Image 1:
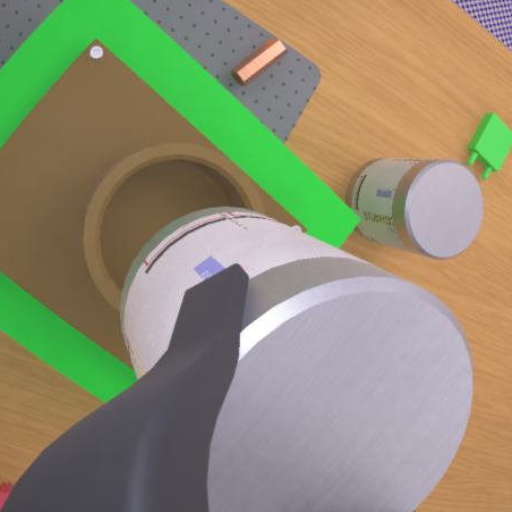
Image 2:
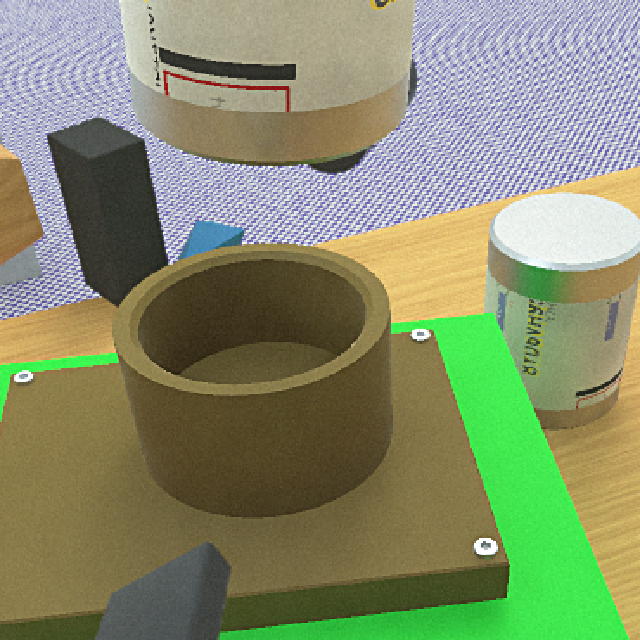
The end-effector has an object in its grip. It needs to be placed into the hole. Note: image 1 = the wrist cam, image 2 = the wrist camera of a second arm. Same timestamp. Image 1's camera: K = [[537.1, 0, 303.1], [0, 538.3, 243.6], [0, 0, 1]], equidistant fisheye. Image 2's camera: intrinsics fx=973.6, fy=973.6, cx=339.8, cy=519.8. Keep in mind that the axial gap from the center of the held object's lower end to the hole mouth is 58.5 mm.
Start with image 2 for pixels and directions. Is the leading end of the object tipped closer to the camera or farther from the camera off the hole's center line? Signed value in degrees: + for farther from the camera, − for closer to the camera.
2
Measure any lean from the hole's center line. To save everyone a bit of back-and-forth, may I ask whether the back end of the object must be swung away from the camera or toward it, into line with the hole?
Away
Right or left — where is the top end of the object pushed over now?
It is pushed over to the right.
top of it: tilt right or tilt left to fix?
left
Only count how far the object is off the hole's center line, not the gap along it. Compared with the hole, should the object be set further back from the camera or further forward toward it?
Further back
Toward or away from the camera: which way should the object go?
Away from the camera
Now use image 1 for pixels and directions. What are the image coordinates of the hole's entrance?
(178, 238)
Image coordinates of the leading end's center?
(219, 306)
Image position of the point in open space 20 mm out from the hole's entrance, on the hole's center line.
(187, 245)
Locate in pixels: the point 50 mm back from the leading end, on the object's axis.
(281, 374)
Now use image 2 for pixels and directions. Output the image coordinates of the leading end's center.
(271, 108)
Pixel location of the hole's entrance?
(251, 311)
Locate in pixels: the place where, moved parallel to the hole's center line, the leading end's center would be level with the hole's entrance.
(292, 323)
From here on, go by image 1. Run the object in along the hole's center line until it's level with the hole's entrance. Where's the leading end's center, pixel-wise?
(185, 270)
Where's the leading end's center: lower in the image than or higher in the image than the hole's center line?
lower
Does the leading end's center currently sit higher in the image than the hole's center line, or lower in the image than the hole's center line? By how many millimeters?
lower, 13.6 mm
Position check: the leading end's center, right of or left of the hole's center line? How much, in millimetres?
right, 2.6 mm
